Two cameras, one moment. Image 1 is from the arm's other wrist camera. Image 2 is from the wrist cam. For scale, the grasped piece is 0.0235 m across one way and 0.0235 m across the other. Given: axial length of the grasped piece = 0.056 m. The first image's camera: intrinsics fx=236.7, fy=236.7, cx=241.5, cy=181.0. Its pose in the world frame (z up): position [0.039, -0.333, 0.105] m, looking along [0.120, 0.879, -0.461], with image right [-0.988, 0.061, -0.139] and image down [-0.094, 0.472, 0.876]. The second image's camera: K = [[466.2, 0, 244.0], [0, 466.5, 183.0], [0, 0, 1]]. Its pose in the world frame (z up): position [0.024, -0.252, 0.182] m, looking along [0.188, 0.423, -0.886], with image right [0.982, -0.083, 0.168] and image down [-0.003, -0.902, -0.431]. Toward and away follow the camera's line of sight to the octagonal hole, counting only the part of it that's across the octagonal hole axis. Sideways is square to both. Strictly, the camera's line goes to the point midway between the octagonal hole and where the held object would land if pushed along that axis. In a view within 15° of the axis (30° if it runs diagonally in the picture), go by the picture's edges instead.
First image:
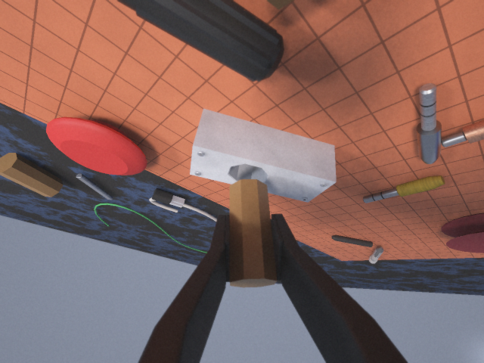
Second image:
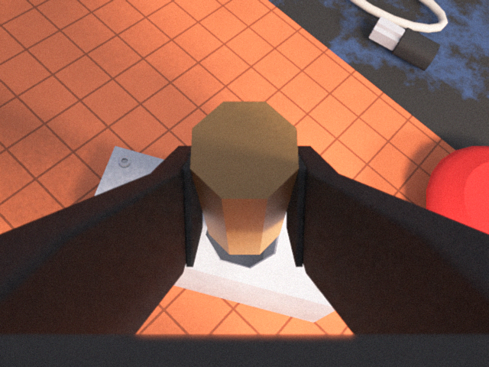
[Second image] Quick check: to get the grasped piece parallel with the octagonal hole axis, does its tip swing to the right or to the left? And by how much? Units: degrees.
Left, 7°

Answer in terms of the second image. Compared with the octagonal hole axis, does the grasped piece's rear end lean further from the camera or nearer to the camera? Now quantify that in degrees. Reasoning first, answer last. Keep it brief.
Tip at (244, 219)
50 mm back along its center line: (244, 159)
If it were straight, that would be at (279, 143)
The difference has a component of 27.4 px nearer to the camera
At about 3.61 px/mm, that's 27.4 / 3.61 = 7.6 mm
Its rear end leans asin(7.6 / 50) = 9° that way, so its tip points further from the camera
Answer: Nearer, 9°

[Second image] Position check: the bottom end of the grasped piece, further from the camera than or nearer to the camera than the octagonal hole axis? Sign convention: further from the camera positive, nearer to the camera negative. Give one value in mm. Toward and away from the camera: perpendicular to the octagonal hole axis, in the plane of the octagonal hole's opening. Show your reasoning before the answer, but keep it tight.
The second image: tip at (244, 219), octagonal hole at (243, 229)
The first image: tip at (247, 189), octagonal hole at (247, 175)
Let g be the gap along the axis, d the offset away from the second image's camera, and s the offset to the right in the second image
s ≈ -1.1 mm
In the second image it looks 3.2 mm out along the axis: 0.38 g + 0.93 d + 0.01 s = 3.2
In the first image it looks 8.9 mm out along the axis: 0.87 g + 0.45 d - 0.18 s = 8.9
Solving: g = 10.4 mm, d = -0.8 mm
Answer: -0.8

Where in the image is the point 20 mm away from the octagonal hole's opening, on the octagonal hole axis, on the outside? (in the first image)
(243, 203)

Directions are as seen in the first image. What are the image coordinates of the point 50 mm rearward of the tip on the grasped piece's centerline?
(252, 270)

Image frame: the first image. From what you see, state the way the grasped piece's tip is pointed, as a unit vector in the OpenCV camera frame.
[-0.03, -0.84, 0.54]

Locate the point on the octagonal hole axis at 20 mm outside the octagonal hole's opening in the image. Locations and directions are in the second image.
(253, 208)

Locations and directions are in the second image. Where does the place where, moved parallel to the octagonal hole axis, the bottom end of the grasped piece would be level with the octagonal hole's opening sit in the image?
(239, 230)

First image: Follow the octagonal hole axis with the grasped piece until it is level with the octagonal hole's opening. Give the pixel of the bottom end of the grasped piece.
(249, 175)
